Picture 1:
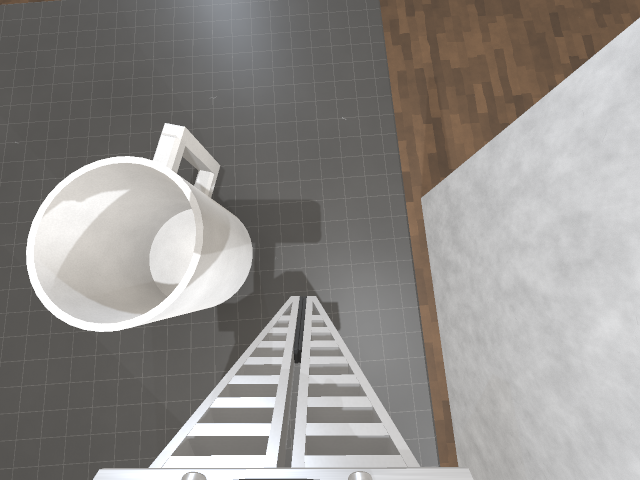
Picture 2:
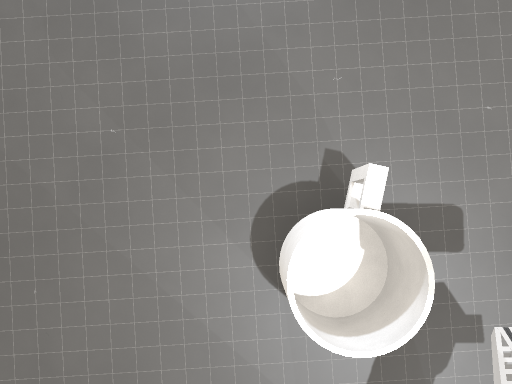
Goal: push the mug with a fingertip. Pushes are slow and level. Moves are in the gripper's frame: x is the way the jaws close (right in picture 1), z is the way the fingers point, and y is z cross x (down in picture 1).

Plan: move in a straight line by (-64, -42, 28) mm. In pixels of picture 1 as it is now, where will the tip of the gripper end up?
(184, 208)

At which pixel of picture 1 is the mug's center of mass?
(177, 242)

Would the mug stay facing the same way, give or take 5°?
No

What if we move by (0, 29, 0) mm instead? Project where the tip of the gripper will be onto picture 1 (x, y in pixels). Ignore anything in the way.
(305, 344)

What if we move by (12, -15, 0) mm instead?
(326, 277)
